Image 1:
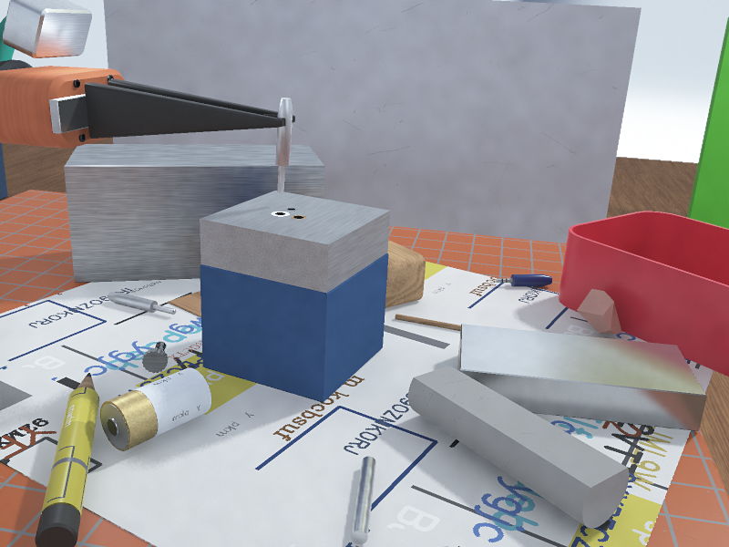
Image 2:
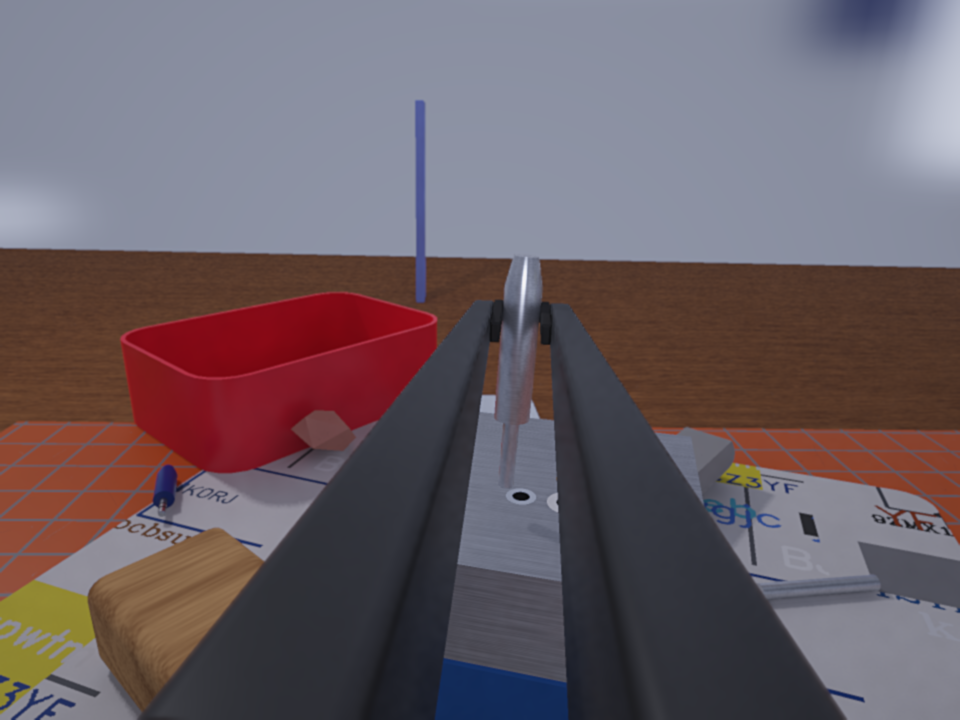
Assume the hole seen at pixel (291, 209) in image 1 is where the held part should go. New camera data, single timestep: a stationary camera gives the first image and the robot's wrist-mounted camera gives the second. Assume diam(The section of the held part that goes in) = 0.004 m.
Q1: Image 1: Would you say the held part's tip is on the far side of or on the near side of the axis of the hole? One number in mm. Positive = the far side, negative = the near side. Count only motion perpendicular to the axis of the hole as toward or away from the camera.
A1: 7

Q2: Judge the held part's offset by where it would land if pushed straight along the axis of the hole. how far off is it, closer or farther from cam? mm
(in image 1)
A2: farther, 7 mm

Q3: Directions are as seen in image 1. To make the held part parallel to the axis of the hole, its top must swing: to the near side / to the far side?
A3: far side

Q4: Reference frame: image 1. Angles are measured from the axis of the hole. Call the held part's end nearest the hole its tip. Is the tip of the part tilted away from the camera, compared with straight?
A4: Yes

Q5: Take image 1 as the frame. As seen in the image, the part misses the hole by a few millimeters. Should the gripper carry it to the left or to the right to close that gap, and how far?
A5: To the right, 7 mm

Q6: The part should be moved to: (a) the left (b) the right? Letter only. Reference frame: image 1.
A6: b

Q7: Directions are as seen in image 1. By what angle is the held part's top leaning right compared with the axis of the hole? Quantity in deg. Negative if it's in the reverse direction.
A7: 3
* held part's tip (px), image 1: (280, 193)
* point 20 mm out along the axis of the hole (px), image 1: (291, 176)
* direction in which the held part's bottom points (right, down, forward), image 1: [-0.10, 0.91, 0.40]
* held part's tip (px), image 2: (505, 486)
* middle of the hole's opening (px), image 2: (521, 496)
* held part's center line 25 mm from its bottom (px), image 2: (514, 390)
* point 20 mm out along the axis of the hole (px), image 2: (524, 427)
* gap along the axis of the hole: 8 mm
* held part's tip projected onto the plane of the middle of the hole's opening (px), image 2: (504, 513)
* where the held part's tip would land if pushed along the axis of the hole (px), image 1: (280, 205)
